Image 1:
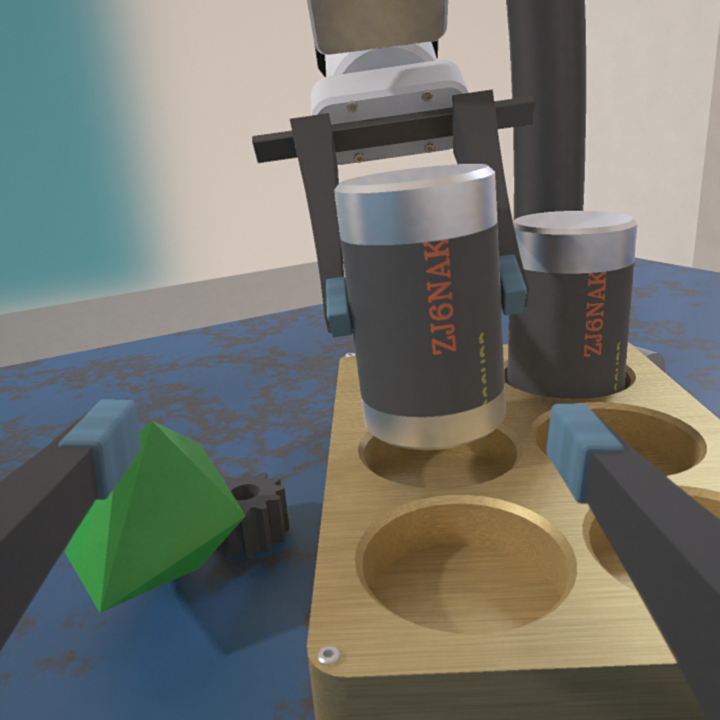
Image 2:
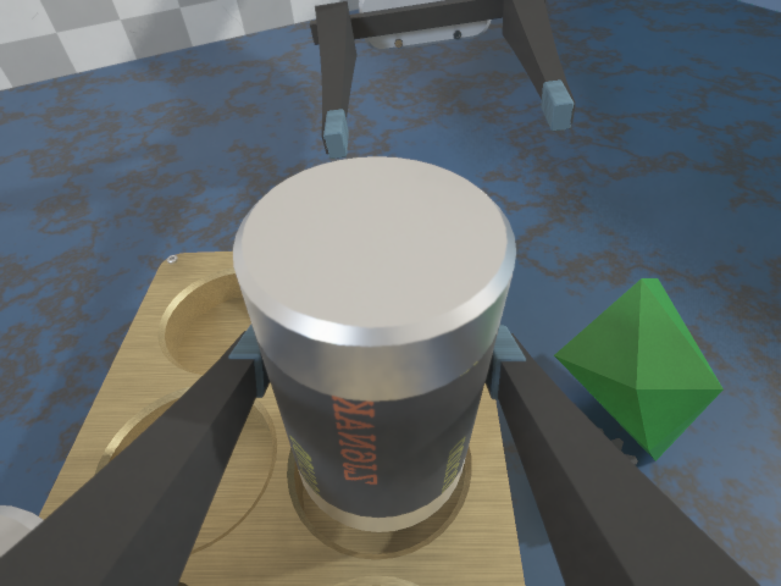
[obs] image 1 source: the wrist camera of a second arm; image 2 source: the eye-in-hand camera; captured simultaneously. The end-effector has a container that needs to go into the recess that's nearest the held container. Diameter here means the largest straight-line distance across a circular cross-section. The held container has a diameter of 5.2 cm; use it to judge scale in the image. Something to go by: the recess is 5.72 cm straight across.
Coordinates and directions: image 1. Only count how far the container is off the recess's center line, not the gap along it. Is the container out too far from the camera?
Yes
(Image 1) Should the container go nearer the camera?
Yes
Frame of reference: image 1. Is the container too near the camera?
No
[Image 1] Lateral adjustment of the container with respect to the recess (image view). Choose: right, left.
Right
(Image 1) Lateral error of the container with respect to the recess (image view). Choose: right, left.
Left
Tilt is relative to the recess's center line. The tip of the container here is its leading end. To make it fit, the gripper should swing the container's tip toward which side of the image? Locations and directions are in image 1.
Left
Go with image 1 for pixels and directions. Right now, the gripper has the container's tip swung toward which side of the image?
Right
